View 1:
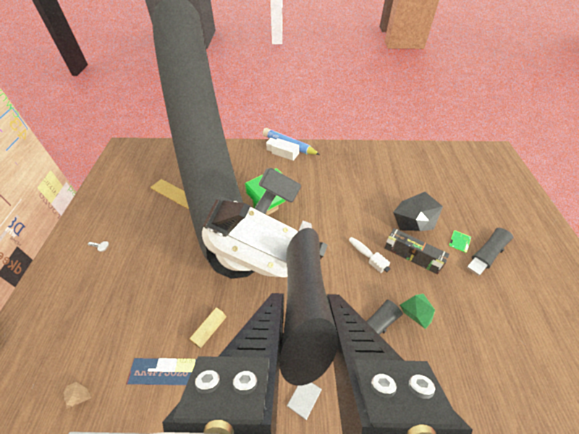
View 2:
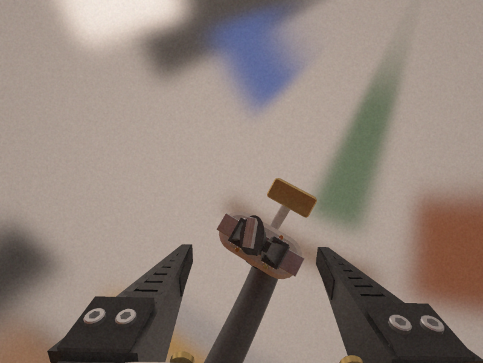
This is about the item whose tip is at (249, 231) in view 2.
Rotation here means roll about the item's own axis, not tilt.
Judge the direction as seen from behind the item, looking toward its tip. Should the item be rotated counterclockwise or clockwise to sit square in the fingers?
Counterclockwise
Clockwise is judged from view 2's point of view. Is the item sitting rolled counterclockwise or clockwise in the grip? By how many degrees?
Counterclockwise, 20°
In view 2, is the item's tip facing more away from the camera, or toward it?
Toward
